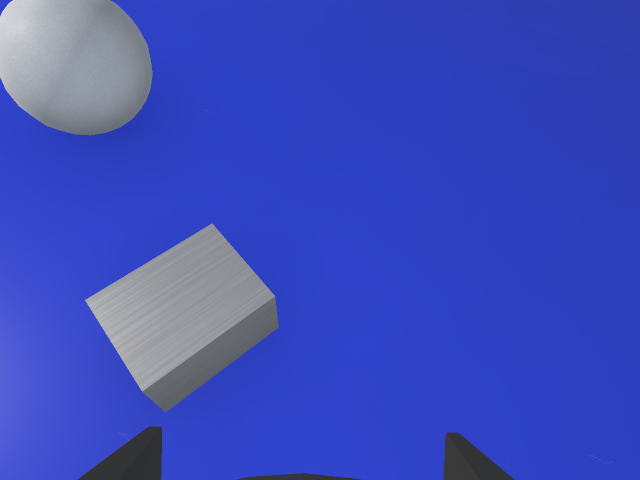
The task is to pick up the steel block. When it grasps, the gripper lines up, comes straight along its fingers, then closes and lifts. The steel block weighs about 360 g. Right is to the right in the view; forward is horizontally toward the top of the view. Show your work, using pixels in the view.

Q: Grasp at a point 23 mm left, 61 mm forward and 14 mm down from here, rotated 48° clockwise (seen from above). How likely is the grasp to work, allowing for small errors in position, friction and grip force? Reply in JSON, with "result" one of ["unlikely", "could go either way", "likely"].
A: Open fingertips: (185, 210) and (307, 349)
Their height above the table: 17 mm
Way in: clear.
The fingers overlap it by 17 mm from their tips.
Width at the pads: 36 mm
Once gripped, the pads press on it head-on.
Weight: about 360 g
Center of mass: (189, 314)
The pads can hold that.
Answer: {"result": "likely"}
